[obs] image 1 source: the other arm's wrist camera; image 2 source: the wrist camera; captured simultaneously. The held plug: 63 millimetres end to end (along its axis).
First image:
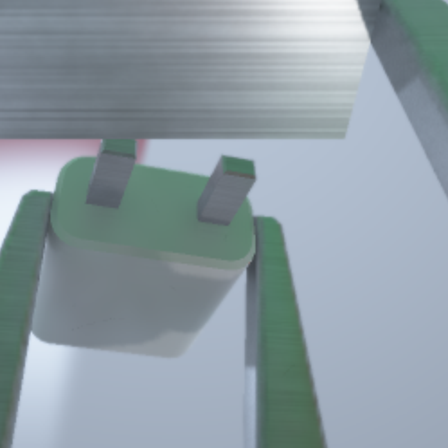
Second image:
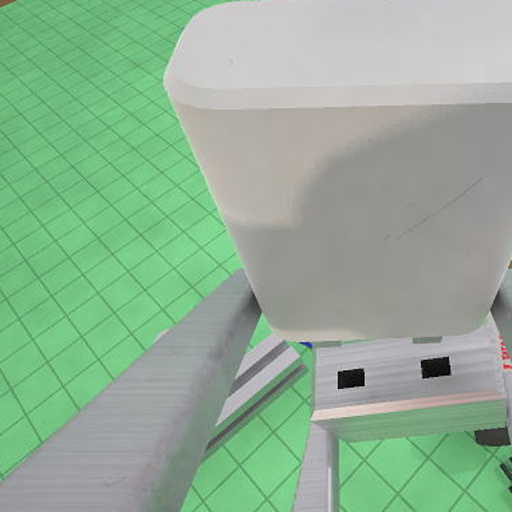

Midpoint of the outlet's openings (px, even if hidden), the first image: (183, 101)
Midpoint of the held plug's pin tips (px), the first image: (180, 155)
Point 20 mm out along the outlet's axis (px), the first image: (181, 181)
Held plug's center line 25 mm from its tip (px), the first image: (148, 227)
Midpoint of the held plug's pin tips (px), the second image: (376, 338)
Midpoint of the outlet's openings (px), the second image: (392, 373)
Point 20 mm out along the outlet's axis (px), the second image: (372, 342)
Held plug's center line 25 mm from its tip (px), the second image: (376, 271)
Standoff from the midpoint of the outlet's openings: 0.0162 m
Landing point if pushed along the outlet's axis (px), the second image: (392, 363)
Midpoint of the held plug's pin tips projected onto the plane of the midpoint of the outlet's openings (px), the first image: (182, 89)

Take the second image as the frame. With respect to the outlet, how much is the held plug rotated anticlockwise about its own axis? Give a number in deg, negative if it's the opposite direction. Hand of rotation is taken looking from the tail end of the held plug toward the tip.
1

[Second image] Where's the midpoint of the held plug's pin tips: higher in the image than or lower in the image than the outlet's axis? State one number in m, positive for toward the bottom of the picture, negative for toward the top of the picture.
-0.0026

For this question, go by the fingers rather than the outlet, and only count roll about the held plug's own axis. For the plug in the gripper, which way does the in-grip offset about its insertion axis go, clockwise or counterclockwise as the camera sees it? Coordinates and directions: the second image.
counterclockwise

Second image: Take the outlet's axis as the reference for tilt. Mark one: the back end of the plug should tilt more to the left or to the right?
left

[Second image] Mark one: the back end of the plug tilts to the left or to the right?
right

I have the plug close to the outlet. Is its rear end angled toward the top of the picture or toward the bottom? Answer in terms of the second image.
Top

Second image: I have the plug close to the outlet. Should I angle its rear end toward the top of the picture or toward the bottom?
Bottom

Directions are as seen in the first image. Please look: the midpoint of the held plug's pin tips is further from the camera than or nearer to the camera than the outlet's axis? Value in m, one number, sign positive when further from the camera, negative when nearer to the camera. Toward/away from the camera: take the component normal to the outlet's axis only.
0.0026

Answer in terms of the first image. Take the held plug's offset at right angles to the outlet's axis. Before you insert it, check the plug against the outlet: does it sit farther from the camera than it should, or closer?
Farther
